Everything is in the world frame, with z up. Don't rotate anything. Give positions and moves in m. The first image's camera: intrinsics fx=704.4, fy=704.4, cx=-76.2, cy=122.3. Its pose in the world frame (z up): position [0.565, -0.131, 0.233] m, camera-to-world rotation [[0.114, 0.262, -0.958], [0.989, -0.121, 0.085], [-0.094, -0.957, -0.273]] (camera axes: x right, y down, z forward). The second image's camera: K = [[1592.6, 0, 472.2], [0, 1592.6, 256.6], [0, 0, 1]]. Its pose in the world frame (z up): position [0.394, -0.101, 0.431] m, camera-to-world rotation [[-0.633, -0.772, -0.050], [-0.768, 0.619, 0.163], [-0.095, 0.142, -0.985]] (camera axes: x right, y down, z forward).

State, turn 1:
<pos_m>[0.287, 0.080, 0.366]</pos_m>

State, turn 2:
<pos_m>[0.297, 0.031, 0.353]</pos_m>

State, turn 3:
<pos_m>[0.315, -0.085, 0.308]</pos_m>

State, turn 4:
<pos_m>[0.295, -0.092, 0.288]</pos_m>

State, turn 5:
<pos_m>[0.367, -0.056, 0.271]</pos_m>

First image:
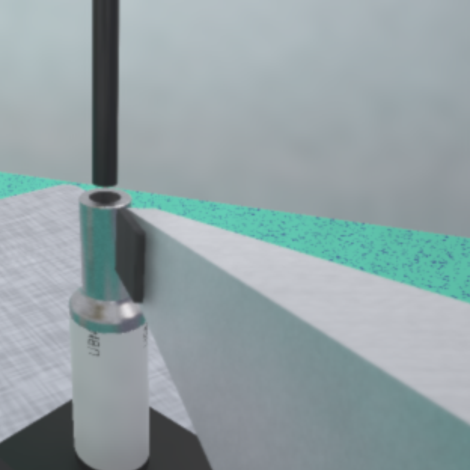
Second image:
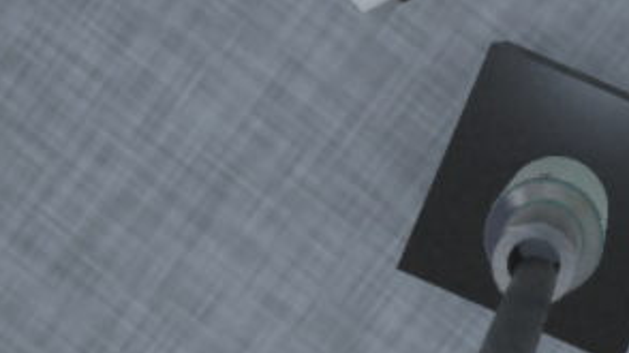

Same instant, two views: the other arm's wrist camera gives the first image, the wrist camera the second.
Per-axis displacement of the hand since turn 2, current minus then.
[0.070, -0.087, -0.082]

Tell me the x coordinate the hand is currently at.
0.367 m

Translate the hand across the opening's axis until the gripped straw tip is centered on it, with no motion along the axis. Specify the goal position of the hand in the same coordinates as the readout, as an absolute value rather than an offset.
[0.369, -0.057, 0.271]

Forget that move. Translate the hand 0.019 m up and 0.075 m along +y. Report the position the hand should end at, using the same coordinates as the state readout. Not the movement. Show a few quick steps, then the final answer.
Now at [0.367, -0.056, 0.271]
Move by [0.000, 0.075, 0.019]
x: 0.367 + 0.000 = 0.367
y: -0.056 + 0.075 = 0.019
z: 0.271 + 0.019 = 0.290
Answer: [0.367, 0.019, 0.290]
